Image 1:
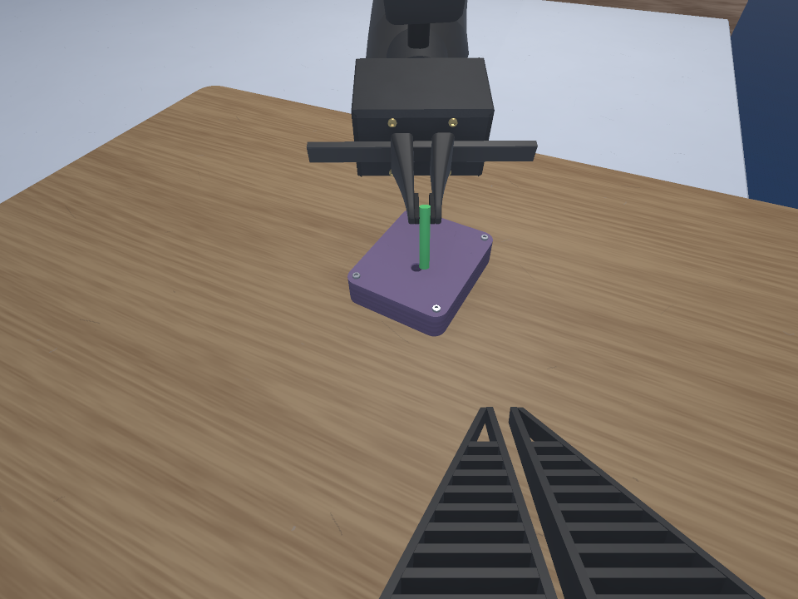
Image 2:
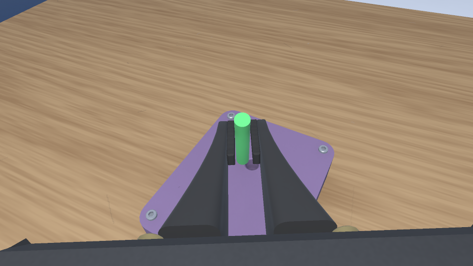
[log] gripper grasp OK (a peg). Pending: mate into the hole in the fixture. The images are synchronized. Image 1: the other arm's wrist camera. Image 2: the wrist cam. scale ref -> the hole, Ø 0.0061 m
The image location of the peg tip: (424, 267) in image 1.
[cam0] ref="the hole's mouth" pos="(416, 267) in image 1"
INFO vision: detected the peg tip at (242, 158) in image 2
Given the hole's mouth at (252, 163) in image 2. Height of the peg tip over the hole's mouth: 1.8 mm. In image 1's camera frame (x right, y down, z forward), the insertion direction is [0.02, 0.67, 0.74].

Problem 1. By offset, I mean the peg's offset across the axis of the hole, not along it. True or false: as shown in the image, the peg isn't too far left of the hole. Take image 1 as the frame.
True
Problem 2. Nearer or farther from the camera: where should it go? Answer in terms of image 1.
farther
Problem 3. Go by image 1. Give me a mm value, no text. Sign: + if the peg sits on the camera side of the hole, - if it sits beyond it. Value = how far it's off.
1.5
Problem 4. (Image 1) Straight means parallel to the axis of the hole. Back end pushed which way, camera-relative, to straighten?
Toward the camera.
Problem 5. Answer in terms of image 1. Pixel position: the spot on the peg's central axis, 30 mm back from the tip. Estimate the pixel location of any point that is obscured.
(424, 216)
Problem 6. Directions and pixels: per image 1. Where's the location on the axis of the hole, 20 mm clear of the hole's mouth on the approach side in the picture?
(417, 240)
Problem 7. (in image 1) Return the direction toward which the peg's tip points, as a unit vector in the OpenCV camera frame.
[0.02, 0.84, 0.54]
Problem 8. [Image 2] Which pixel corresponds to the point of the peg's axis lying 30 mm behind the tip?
(242, 127)
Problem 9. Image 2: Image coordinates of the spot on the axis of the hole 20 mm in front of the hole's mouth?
(252, 134)
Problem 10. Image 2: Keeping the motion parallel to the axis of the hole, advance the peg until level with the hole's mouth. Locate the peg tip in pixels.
(242, 161)
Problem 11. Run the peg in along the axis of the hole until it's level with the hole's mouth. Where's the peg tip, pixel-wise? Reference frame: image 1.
(424, 269)
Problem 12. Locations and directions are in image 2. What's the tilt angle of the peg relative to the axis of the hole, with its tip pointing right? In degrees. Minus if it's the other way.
-1
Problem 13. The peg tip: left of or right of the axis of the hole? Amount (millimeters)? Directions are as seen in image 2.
left, 4.3 mm
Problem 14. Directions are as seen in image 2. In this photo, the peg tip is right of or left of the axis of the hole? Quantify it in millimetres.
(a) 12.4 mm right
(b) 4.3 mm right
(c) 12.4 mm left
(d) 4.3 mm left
d
